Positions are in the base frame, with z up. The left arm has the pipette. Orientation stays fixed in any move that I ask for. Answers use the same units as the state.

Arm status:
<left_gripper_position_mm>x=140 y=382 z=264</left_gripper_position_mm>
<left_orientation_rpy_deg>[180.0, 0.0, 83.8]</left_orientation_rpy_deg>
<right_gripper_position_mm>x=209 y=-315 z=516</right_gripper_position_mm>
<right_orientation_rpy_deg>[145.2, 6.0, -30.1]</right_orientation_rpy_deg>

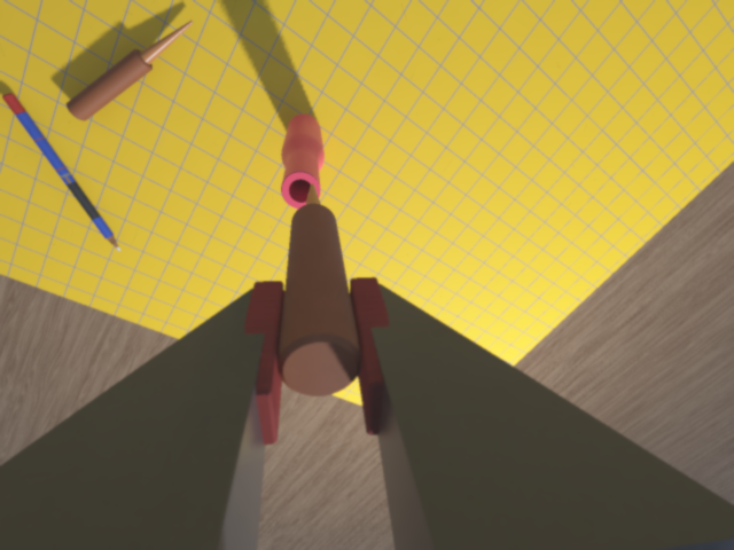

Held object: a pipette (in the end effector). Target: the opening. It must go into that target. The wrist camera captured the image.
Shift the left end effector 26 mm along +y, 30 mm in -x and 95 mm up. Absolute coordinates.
x=110 y=408 z=359

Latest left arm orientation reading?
[180.0, 0.0, 83.8]
